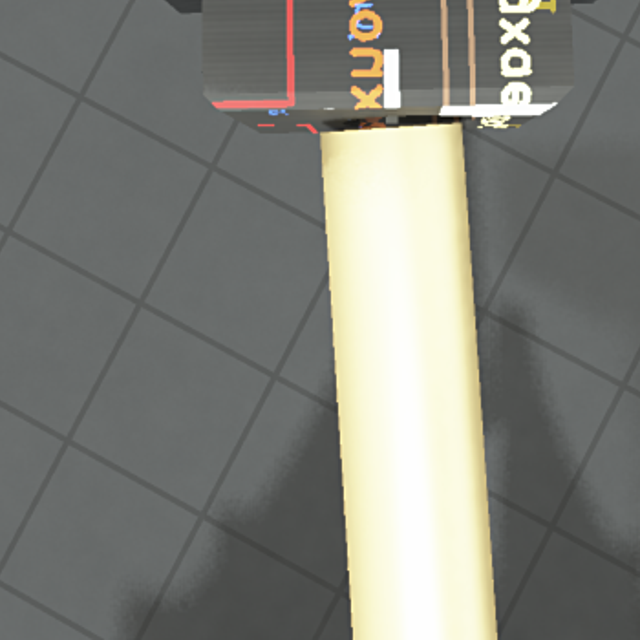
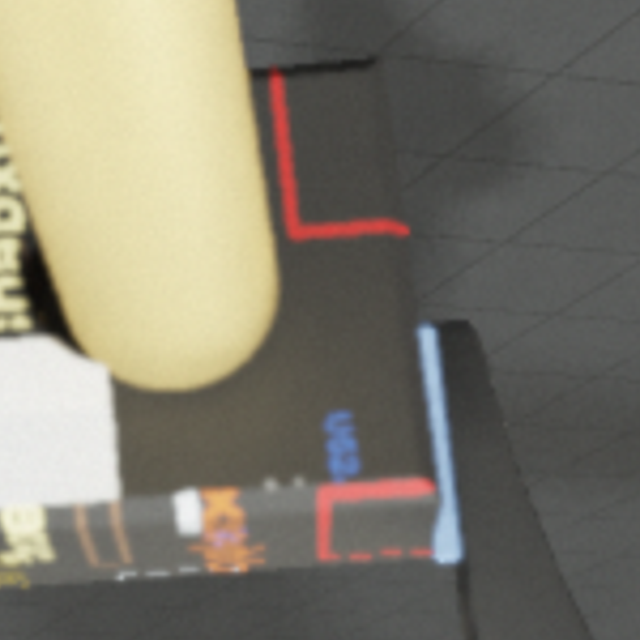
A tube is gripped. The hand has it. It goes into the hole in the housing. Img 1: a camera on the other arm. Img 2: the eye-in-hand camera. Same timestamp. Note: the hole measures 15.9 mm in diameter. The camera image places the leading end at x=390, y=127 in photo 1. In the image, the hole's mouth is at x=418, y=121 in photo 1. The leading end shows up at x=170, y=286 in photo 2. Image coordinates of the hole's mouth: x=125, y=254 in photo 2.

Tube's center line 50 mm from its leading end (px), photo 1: x=422, y=597
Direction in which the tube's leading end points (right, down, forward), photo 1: [-0.07, -1.00, 0.03]
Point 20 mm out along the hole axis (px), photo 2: x=106, y=158
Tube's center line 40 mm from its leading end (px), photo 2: x=104, y=30
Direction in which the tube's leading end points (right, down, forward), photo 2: [0.18, 0.52, 0.84]
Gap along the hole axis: 0.08 cm
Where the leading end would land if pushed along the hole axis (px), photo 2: x=170, y=290
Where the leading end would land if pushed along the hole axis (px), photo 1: x=390, y=120
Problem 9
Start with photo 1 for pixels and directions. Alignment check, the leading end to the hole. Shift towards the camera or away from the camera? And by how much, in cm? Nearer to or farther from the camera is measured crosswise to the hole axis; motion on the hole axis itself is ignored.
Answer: Away, 0.30 cm
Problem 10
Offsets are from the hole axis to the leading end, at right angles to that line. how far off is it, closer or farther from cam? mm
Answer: closer, 3.0 mm
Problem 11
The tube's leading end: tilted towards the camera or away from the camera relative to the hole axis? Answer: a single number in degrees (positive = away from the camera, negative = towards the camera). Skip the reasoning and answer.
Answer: -4
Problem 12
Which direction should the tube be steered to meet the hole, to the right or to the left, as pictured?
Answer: It should be steered to the right.
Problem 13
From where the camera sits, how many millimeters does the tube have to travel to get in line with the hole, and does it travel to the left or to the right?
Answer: 3.0 mm, to the right
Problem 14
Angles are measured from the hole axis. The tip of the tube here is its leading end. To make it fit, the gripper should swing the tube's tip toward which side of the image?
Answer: Right
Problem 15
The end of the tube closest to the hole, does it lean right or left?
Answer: It leans left.
